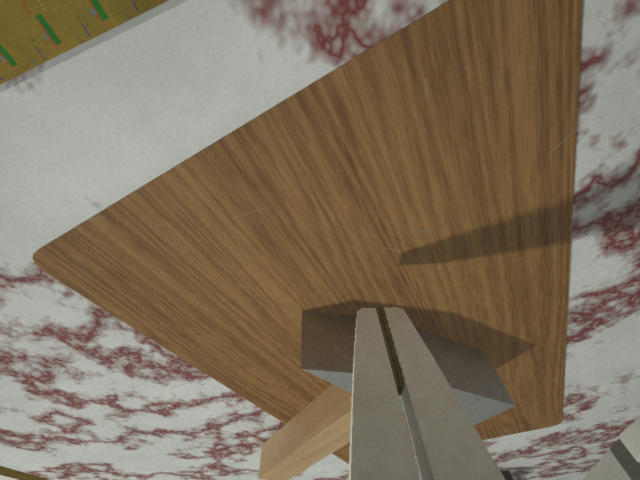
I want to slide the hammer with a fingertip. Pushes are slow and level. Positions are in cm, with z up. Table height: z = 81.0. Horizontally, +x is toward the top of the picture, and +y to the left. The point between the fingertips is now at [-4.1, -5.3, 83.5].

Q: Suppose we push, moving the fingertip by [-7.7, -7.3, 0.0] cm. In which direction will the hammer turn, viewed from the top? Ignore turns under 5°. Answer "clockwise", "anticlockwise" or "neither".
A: clockwise

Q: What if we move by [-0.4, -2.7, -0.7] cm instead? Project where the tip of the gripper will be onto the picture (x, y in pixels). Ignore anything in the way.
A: [436, 303]

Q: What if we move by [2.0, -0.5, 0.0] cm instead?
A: [398, 275]

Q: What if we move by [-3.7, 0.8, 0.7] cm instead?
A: [353, 376]

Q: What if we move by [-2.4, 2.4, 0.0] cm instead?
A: [319, 347]

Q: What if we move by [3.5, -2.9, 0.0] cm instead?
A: [477, 242]

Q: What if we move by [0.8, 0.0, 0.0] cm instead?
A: [380, 299]

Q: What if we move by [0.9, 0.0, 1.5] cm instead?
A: [390, 329]
